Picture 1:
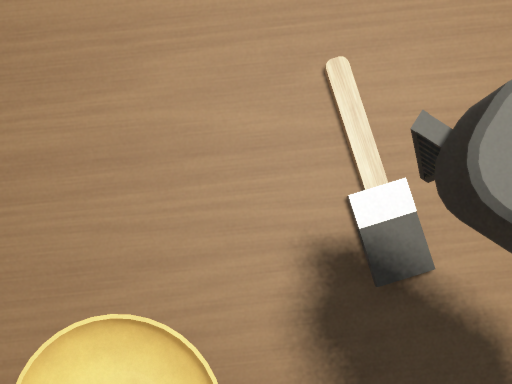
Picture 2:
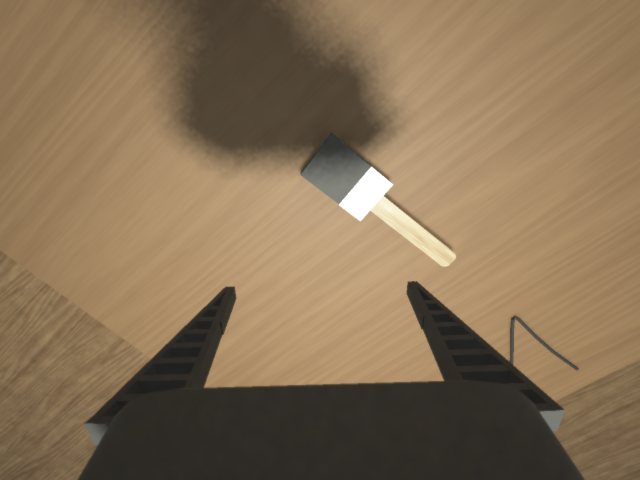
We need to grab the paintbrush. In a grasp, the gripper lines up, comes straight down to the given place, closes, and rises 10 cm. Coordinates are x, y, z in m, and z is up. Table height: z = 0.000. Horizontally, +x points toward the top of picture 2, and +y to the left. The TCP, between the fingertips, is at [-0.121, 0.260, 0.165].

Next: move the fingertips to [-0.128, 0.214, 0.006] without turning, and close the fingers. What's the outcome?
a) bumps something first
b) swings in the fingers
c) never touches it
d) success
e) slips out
d

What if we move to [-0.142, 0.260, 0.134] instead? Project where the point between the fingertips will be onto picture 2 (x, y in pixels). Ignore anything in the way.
[320, 291]

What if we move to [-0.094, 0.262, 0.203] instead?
[317, 285]

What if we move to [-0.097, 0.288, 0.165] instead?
[265, 248]

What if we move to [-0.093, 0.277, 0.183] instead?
[284, 258]
